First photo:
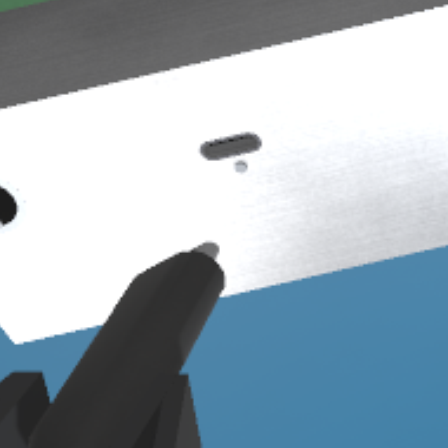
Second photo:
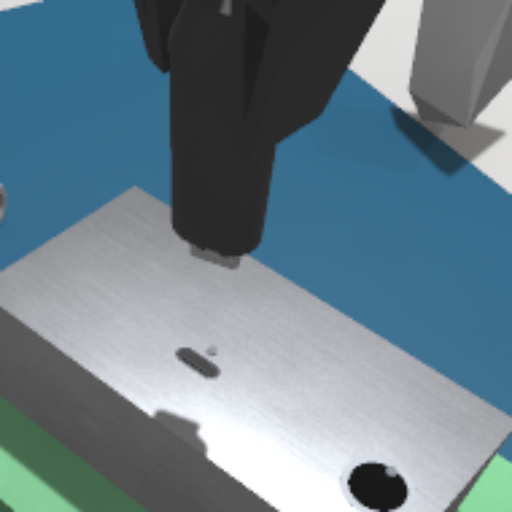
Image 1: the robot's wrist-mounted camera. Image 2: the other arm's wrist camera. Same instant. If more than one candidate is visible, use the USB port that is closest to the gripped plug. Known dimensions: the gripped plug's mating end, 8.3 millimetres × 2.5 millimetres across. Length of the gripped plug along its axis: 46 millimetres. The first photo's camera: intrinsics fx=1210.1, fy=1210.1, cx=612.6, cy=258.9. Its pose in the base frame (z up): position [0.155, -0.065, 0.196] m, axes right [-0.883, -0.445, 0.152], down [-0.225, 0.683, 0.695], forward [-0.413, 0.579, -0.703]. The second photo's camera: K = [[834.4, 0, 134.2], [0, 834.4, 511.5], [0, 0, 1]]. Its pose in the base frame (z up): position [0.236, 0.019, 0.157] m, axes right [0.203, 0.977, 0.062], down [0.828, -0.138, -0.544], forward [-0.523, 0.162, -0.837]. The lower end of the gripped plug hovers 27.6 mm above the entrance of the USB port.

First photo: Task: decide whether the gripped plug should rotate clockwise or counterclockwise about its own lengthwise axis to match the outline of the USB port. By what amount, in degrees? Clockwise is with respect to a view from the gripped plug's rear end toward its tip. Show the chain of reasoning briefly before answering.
Across its tip, its midline runs from [188, 250] to [200, 264]
Matched to the USB port, that would run from [191, 249] to [197, 264]
So it's rolled about 18° counterclockwise
Answer: 18° clockwise

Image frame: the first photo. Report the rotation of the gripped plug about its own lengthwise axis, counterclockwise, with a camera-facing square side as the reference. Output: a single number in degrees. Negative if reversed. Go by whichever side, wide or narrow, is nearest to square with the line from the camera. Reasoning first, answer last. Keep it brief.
Across its tip, its midline runs from [188, 250] to [200, 264]
Square to the camera, that would run from [185, 252] to [202, 261]
So it's rolled about 26° clockwise
Answer: -26

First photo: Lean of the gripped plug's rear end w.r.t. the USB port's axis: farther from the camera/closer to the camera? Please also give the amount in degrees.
12° closer

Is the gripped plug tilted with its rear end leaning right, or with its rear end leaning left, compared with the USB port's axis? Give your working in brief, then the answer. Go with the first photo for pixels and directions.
Tip at [194, 257]
30 mm back along its center line: [118, 386]
If it were straight, that would be at [171, 430]
The difference has a component of 57.4 px left
At about 9.03 px/mm, that's 57.4 / 9.03 = 6.4 mm
Its rear end leans asin(6.4 / 30) = 12° that way, so its tip points right
Answer: Left

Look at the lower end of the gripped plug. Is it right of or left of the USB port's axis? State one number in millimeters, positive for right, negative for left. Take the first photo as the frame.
-3.2

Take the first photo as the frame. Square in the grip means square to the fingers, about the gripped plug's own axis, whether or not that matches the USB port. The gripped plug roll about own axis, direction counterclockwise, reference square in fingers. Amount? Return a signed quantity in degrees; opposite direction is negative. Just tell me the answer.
30

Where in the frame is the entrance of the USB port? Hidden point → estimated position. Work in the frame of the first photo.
[230, 146]

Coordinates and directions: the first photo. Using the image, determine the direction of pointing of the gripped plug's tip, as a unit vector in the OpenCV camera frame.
[-0.01, -0.50, 0.87]

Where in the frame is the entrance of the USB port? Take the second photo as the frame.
[197, 362]

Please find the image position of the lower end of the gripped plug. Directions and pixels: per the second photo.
[214, 257]

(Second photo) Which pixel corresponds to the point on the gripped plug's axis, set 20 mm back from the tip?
[220, 168]

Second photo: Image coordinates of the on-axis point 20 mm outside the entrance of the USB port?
[212, 279]

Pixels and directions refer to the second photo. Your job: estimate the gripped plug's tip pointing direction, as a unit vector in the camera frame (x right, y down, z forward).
[0.05, 0.30, 0.95]

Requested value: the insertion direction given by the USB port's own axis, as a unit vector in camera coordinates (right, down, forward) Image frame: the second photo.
[-0.06, 0.54, 0.84]

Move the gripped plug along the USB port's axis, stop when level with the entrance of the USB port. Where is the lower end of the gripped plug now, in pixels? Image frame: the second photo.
[193, 377]

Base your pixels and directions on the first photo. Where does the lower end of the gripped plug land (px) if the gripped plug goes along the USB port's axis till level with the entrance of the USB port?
[210, 132]
